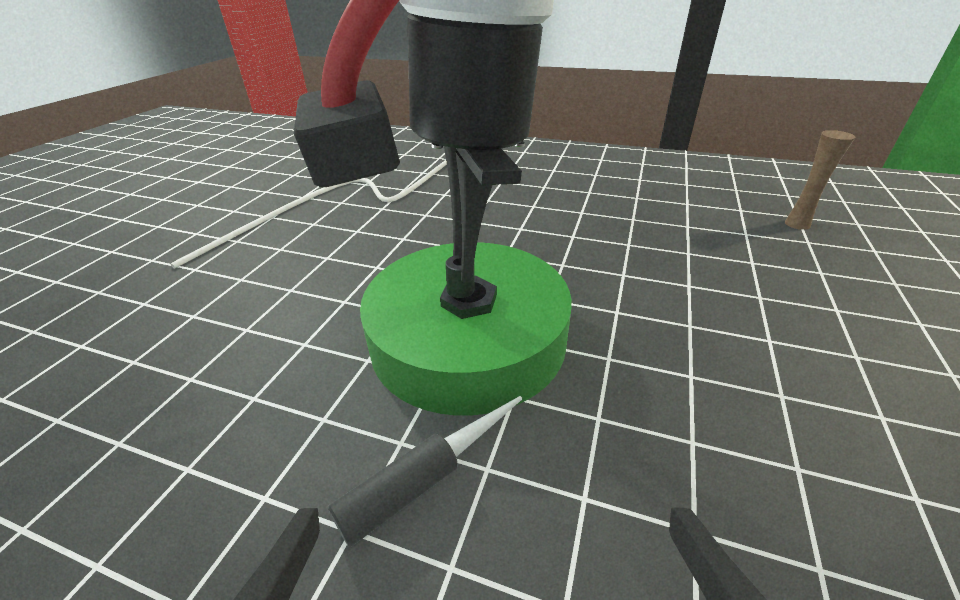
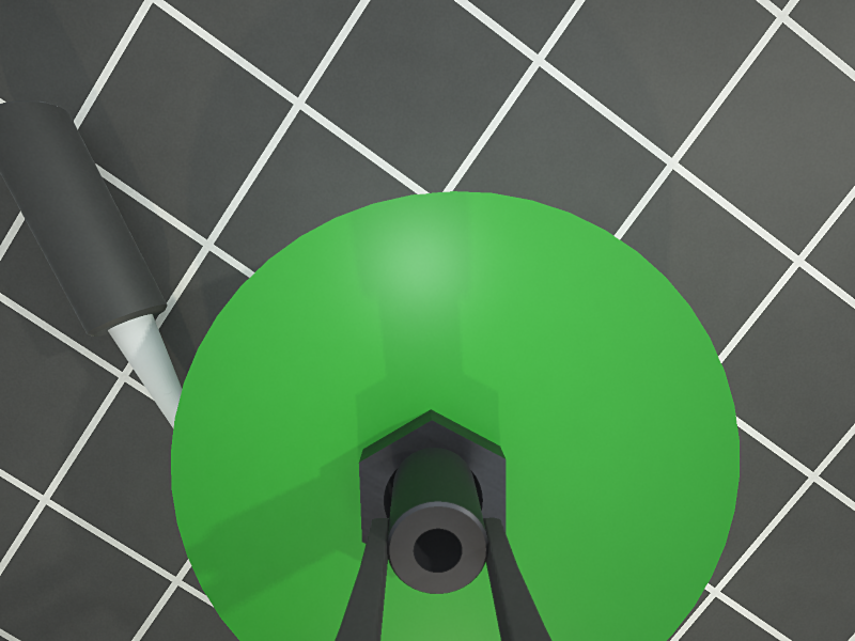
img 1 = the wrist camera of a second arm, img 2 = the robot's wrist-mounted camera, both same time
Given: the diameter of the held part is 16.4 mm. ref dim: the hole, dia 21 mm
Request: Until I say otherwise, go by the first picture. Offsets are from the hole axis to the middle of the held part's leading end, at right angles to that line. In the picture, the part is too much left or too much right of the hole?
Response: Too much left
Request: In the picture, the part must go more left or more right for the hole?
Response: More right
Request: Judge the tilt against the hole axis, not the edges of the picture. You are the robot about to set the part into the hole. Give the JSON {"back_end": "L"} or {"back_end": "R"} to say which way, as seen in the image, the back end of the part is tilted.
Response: {"back_end": "R"}
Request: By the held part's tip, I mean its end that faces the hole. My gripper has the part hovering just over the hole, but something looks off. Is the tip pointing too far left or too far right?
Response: Too far left.
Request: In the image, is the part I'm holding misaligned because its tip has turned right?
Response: No
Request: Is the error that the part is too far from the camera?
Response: No
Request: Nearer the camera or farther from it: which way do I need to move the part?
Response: Farther from it.
